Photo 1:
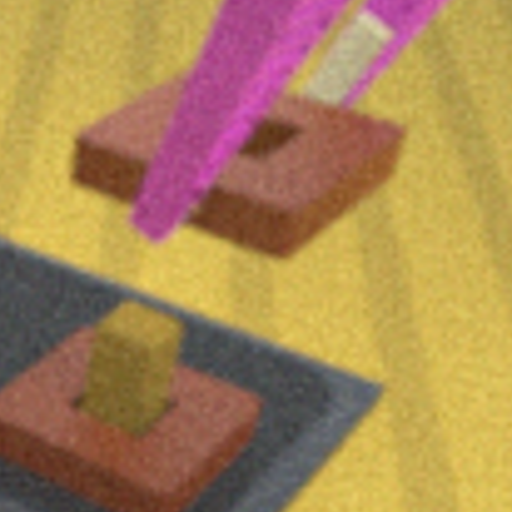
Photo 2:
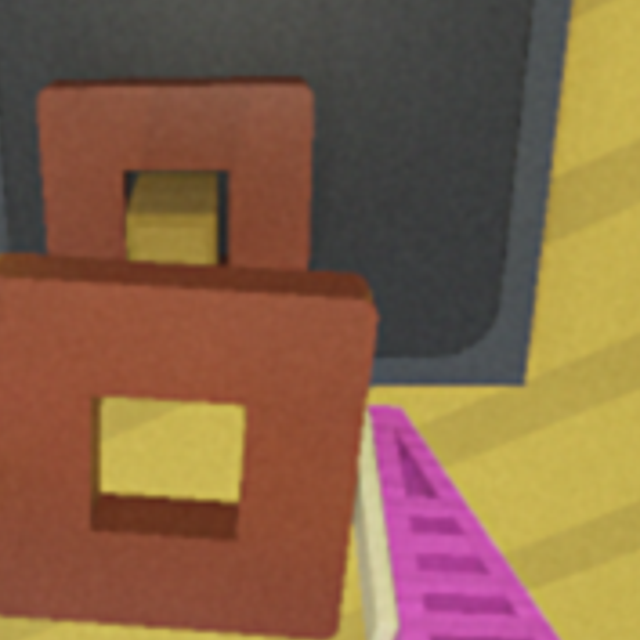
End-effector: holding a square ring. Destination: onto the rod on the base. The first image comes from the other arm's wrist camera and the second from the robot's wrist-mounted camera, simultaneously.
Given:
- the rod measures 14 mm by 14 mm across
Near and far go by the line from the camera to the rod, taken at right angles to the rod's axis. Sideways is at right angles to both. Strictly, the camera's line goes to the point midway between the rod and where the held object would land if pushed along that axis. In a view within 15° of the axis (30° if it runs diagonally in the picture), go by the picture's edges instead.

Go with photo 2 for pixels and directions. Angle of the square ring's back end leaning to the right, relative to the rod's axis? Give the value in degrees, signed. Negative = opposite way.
-2

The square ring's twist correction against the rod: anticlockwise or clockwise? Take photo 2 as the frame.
The twist correction is anticlockwise.

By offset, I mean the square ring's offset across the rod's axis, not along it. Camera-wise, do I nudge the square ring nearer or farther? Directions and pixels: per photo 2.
nearer

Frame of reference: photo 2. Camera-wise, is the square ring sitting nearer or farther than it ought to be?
farther

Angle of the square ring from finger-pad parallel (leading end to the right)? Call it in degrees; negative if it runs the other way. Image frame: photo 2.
4
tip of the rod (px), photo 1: (140, 319)
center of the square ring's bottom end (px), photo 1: (231, 179)
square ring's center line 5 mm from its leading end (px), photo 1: (235, 156)
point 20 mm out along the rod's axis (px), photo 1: (157, 238)
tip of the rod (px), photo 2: (171, 260)
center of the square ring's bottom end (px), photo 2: (172, 434)
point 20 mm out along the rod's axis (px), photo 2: (164, 303)
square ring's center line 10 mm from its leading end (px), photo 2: (165, 468)
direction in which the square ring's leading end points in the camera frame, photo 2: [0.07, -0.40, 0.91]
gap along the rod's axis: 37 mm
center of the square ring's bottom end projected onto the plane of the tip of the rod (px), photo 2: (182, 331)
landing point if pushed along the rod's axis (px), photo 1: (194, 336)

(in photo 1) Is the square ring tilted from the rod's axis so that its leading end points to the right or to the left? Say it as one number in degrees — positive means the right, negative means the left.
2
